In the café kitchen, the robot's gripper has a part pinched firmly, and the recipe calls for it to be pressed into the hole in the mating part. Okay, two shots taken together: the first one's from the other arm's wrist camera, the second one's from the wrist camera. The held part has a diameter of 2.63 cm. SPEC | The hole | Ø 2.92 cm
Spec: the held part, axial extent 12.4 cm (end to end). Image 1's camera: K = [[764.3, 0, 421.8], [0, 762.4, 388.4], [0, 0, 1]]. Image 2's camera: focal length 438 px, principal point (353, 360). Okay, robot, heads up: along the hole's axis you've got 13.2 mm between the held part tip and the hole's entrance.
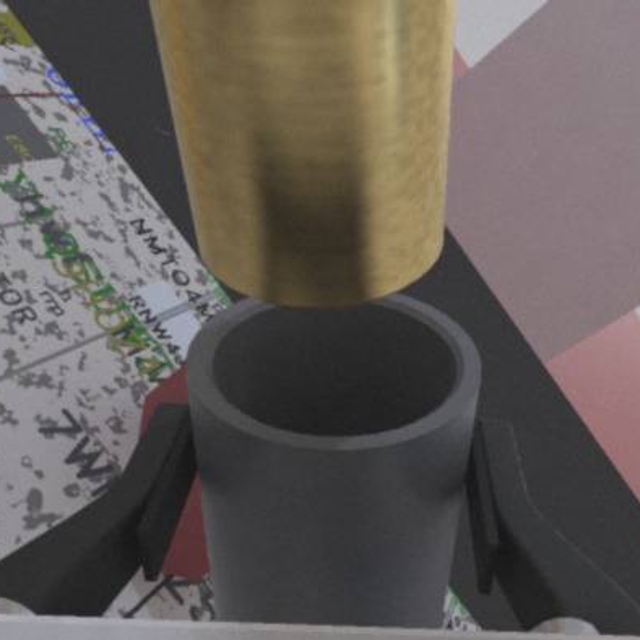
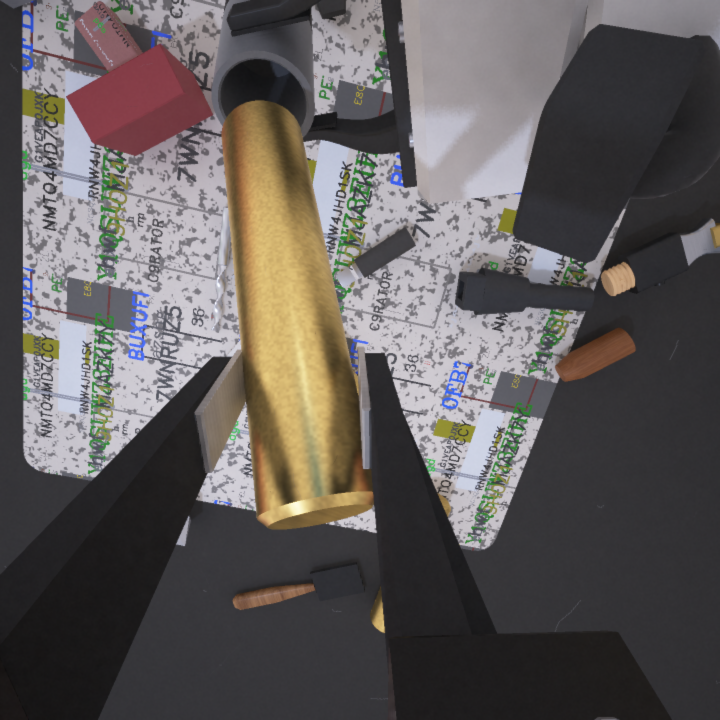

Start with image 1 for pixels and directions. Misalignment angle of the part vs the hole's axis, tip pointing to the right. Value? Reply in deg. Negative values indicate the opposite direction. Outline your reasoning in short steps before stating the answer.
Tip at (324, 249)
20 mm back along its center line: (311, 65)
If it were straight, that would be at (325, 58)
The difference has a component of 14.3 px to the left
At about 10.77 px/mm, that's 14.3 / 10.77 = 1.3 mm
Its tail end leans asin(1.3 / 20) = 4° that way, so its tip points to the right
So: +4
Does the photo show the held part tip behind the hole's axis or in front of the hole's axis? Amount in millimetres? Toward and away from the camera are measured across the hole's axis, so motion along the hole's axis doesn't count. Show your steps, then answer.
Image 1: tip at (324, 249), hole at (336, 354)
Image 2: tip at (261, 135), hole at (264, 105)
Let g be the gap along the axis, d the offset away from image 1's camera, and s the offset to the right in image 1
s ≈ -1.6 mm
In image 1 it looks 11.6 mm out along the axis: 0.83 g + 0.56 d + 0.01 s = 11.6
In image 2 it looks -0.2 mm across the axis (right is positive): -0.88 d - 0.48 s = -0.2
Solving: g = 13.3 mm, d = 1.1 mm
So: Behind, 1.1 mm
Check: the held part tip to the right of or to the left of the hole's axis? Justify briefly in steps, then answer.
Tip at (324, 249), hole at (336, 354)
Gap along the axis ≈ 13.2 mm
Pushed straight in, it lands at (323, 349)
Its miss has a component of 13.7 px to the left
Scale that way ≈ 8.38 px/mm
Offset = 13.7 / 8.38 = 1.6 mm
So: Left
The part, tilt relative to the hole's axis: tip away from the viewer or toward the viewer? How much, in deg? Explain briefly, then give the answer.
If it were straight, the part would be seen about 64° from end-on
It's seen about 57° from end-on
Its tail end leans 64 - 57 = 7° toward the viewer, so its tip points away from the viewer
So: Away, 7 degrees
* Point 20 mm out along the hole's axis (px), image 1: (340, 195)
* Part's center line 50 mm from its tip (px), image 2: (279, 250)
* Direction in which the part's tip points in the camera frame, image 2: [-0.19, -0.88, 0.44]
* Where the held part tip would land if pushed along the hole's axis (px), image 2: (263, 111)
